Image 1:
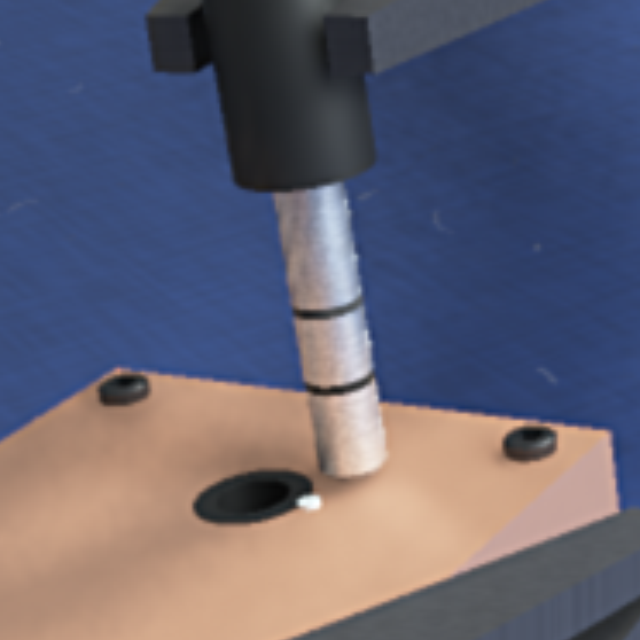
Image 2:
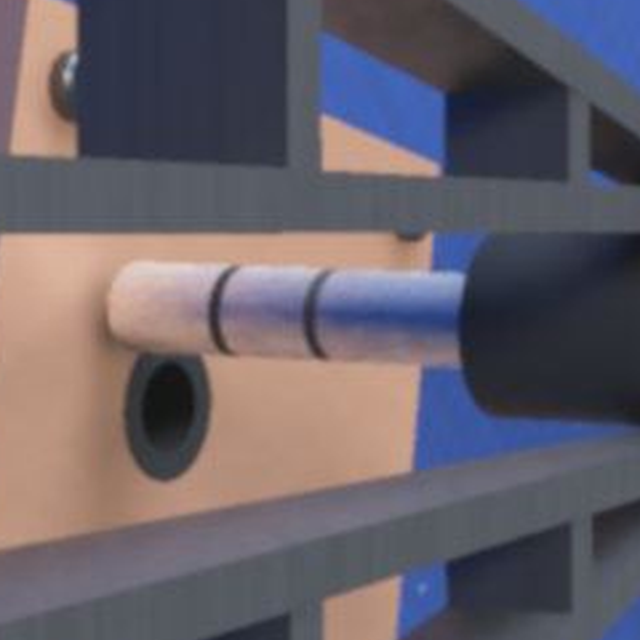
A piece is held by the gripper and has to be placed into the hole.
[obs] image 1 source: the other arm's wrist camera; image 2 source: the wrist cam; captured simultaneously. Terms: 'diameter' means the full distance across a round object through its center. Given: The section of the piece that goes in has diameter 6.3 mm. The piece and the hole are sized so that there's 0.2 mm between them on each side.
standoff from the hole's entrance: 0.0002 m
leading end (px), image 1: (354, 470)
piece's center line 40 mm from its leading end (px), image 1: (288, 62)
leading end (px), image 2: (124, 306)
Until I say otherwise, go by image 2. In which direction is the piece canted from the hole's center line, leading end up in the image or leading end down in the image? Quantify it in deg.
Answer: up, 1°
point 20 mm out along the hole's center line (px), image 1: (221, 296)
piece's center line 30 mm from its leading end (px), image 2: (503, 322)
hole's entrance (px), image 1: (253, 496)
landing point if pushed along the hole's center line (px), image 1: (354, 472)
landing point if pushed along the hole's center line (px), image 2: (122, 306)
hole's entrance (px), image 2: (168, 407)
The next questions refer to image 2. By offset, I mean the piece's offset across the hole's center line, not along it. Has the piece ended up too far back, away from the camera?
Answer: No
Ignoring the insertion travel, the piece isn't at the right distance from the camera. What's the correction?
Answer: Move it farther from the camera.
